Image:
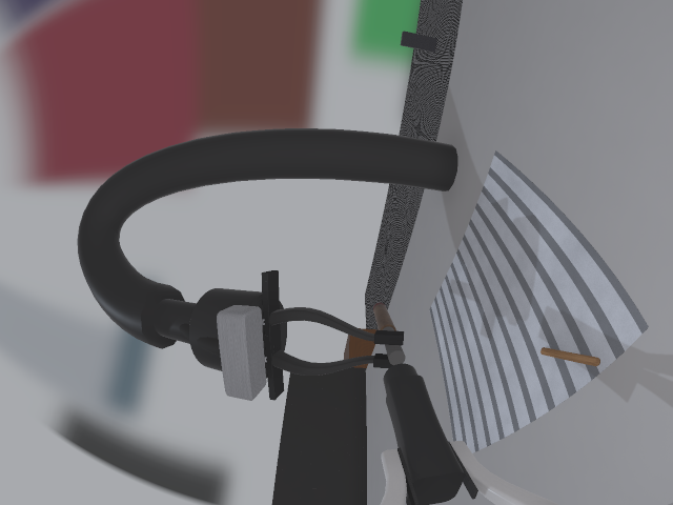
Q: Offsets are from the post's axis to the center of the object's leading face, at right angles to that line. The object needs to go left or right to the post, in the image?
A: Right
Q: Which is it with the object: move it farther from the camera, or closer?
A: Move it closer to the camera, 4.2 mm.
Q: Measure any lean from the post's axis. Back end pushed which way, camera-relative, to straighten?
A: Toward the camera.
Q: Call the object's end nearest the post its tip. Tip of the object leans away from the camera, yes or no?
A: No
